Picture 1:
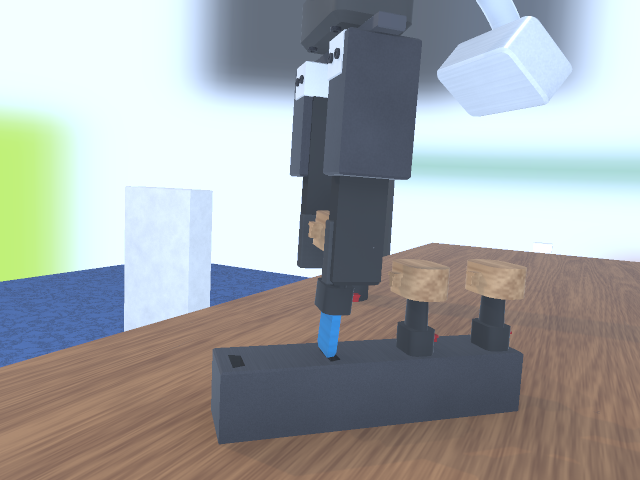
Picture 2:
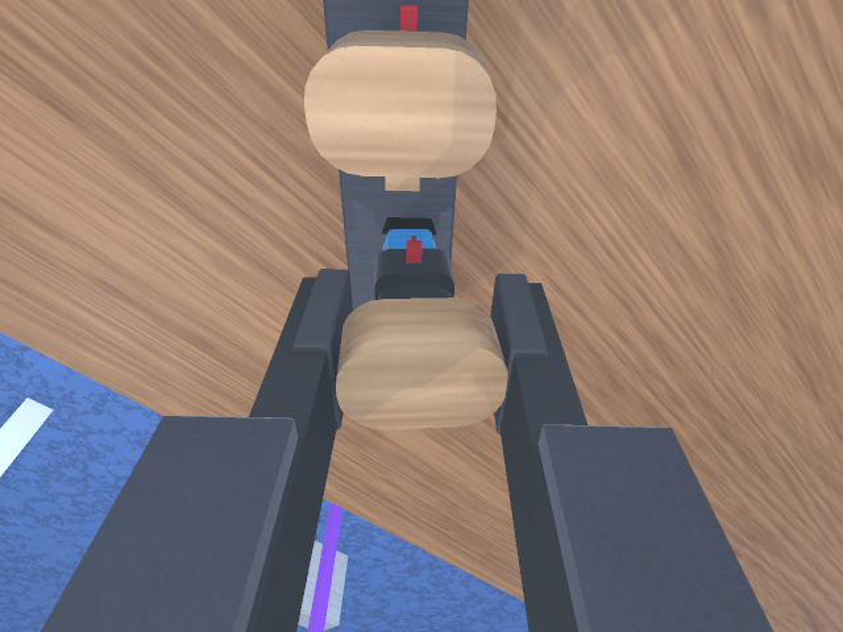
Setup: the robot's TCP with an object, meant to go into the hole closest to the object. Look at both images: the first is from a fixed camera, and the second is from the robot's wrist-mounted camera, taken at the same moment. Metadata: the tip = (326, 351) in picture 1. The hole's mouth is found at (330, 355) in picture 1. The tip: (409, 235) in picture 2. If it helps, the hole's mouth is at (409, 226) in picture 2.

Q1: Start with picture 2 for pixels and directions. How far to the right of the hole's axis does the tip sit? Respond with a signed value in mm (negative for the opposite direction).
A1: 0
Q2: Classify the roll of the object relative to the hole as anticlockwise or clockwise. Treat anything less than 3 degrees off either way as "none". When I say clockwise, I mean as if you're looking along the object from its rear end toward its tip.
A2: none
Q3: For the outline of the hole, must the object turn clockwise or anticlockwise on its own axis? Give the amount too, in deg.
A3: 0.1 degrees anticlockwise
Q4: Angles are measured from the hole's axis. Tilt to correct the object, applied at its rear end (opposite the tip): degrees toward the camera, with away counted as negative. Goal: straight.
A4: -3.3°
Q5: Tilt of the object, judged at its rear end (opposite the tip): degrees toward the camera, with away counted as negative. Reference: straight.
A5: 3.3°
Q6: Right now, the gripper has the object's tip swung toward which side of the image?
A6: Left
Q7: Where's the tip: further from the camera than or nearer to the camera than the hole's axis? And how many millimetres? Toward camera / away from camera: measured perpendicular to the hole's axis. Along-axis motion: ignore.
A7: 2 mm further
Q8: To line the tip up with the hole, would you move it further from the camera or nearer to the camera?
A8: Nearer
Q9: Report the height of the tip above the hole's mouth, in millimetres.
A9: 2
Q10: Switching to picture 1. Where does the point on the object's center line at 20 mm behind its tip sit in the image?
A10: (331, 314)
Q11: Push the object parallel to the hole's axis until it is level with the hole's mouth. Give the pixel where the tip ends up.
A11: (326, 355)
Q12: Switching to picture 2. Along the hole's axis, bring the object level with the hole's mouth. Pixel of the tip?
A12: (409, 232)
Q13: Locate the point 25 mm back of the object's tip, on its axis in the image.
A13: (412, 274)
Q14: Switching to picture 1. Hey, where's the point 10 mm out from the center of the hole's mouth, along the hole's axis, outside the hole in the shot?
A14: (331, 336)
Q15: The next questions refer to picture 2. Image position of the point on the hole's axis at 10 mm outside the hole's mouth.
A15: (408, 241)
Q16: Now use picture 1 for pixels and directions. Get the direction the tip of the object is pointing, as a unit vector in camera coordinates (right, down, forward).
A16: [-0.12, 0.98, 0.16]
